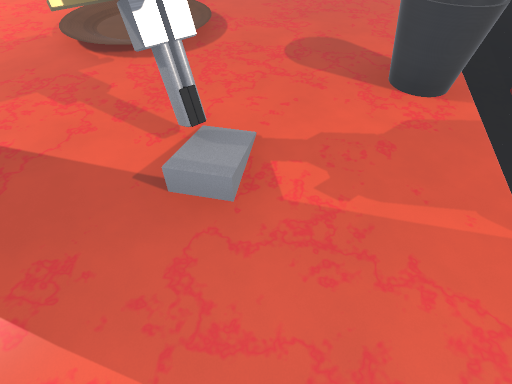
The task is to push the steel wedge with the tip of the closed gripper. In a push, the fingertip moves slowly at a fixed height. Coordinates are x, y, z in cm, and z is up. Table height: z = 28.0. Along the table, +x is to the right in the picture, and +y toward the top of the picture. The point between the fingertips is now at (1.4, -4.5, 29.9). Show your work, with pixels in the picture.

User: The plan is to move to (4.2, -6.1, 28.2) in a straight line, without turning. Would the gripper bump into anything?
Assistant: Path of the gripper's tip: (192, 122) to (227, 151)
Height above the table: 1.9 cm to 0.2 cm
After 1.3 cm, a finger hits the steel wedge at (195, 132).
Answer: Yes.
